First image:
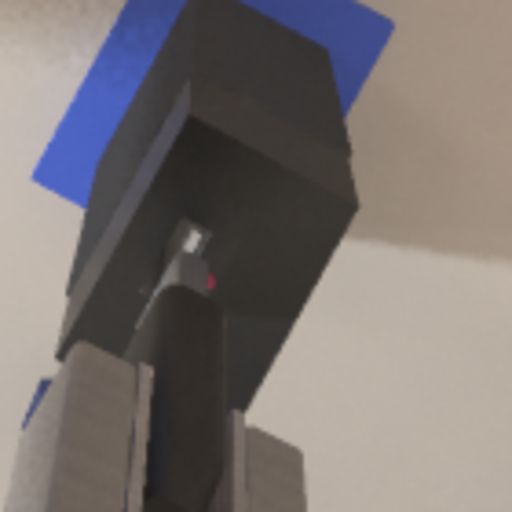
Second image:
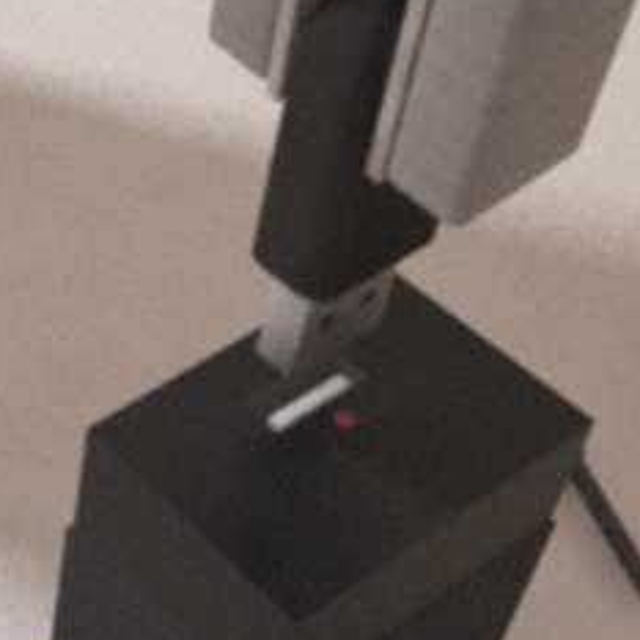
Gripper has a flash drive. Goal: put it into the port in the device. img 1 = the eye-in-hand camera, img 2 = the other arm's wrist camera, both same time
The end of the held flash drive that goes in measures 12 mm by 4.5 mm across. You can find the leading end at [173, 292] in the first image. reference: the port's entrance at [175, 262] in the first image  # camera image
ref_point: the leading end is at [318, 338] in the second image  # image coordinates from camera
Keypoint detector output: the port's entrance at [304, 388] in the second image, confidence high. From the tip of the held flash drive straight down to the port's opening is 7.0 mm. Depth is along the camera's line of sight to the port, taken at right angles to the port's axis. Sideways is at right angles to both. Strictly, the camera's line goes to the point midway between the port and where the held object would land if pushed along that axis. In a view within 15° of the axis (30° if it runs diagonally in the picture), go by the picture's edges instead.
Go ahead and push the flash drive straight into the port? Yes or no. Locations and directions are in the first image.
Yes. It's lined up and straight, so slide it straight in.
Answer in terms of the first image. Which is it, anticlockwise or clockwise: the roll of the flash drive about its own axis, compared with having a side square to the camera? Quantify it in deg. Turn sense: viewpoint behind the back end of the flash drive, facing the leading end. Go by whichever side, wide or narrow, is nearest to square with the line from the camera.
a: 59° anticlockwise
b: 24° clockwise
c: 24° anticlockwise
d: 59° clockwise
b
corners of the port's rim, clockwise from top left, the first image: [181, 216], [211, 232], [169, 308], [139, 292]
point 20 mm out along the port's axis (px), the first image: [168, 354]
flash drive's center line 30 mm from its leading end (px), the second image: [385, 85]
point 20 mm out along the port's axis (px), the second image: [345, 237]
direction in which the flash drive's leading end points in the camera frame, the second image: [0.00, 0.70, 0.72]
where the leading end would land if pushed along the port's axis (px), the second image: [304, 389]
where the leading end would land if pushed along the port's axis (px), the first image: [175, 262]
